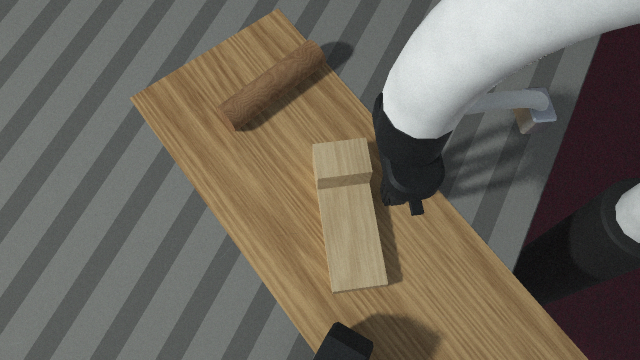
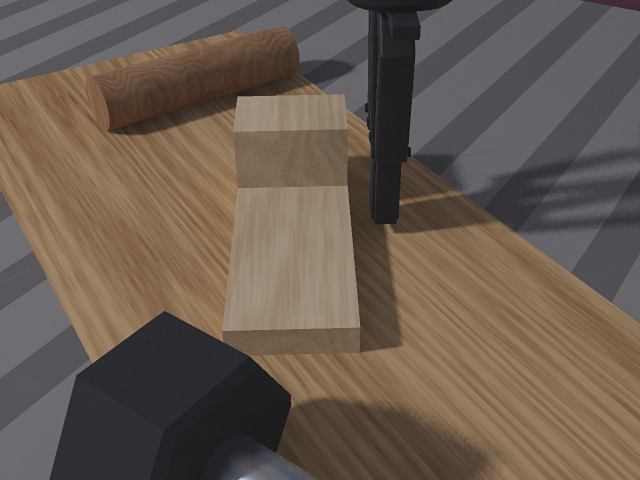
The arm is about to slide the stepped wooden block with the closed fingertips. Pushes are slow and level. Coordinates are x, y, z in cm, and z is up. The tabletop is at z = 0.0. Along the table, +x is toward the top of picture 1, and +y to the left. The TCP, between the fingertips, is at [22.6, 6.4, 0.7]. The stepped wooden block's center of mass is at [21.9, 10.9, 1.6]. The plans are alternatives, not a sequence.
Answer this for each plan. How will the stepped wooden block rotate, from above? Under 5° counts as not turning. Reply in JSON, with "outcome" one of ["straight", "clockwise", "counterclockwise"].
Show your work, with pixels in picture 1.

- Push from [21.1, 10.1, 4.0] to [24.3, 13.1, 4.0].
Center of mass: [345, 198]
Path: [355, 197] to [325, 168]
The line of the push goes through the center of mass.
That leaves almost no lever to turn it.
Answer: {"outcome": "straight"}

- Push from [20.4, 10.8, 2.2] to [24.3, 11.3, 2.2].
Center of mass: [345, 198]
Path: [347, 210] to [341, 175]
Looking along the push, its line passes 0.1 cm left of the center of mass.
That leaves almost no lever to turn it.
Answer: {"outcome": "straight"}

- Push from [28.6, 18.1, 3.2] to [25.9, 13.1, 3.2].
Center of mass: [345, 198]
Path: [278, 134] to [325, 157]
Looking along the push, its line passes 2.5 cm left of the center of mass.
Pushing on the left turns it clockwise.
Answer: {"outcome": "clockwise"}

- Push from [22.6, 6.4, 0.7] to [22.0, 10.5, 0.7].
Center of mass: [345, 198]
Path: [387, 194] to [348, 199]
Looking along the push, its line passes 0.1 cm right of the center of mass.
That leaves almost no lever to turn it.
Answer: {"outcome": "straight"}

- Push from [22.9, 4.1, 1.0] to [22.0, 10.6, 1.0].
Center of mass: [345, 198]
Path: [408, 192] to [348, 199]
The line of the push goes through the center of mass.
That leaves almost no lever to turn it.
Answer: {"outcome": "straight"}

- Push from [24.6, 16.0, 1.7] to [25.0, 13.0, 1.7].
Center of mass: [345, 198]
Path: [298, 173] to [326, 170]
Looking along the push, its line passes 3.4 cm left of the center of mass.
Pushing on the left turns it clockwise.
Answer: {"outcome": "clockwise"}

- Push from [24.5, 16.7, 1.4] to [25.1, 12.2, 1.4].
Center of mass: [345, 198]
Path: [291, 175] to [333, 170]
Looking along the push, its line passes 3.4 cm left of the center of mass.
Pushing on the left turns it clockwise.
Answer: {"outcome": "clockwise"}

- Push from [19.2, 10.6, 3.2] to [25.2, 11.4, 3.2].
Center of mass: [345, 198]
Path: [350, 218] to [341, 163]
The line of the push goes through the center of mass.
That leaves almost no lever to turn it.
Answer: {"outcome": "straight"}
